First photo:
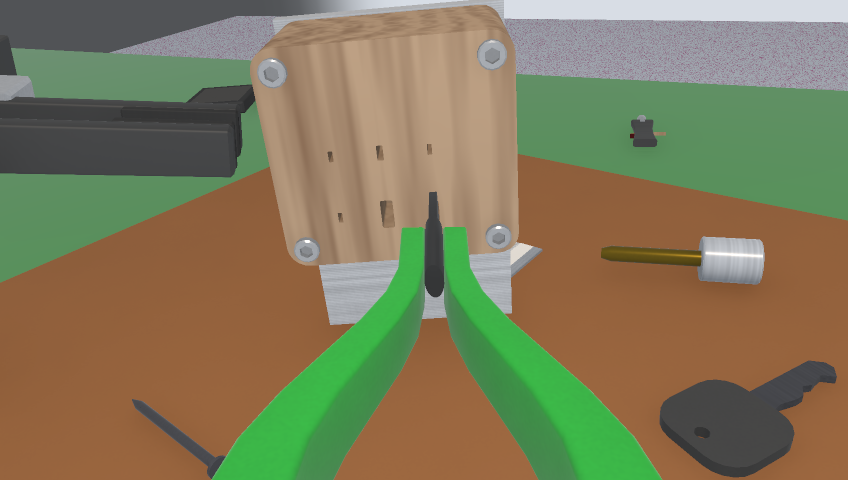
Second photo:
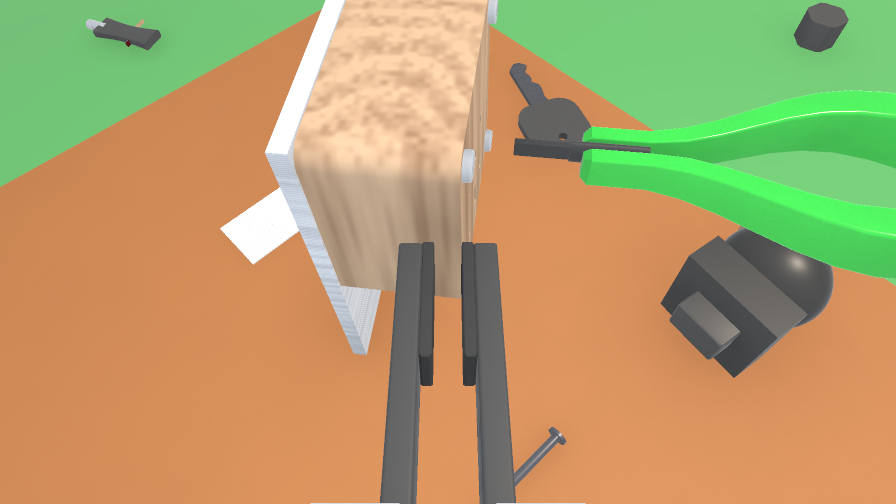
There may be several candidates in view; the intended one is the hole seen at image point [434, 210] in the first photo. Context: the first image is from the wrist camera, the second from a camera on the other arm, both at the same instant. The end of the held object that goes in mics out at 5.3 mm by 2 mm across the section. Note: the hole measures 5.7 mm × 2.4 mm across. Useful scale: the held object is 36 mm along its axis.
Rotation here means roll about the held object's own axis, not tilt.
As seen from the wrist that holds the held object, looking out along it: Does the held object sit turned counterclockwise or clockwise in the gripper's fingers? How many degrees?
4.8° counterclockwise

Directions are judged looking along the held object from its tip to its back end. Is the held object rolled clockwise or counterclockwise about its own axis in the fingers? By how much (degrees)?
4.8° clockwise
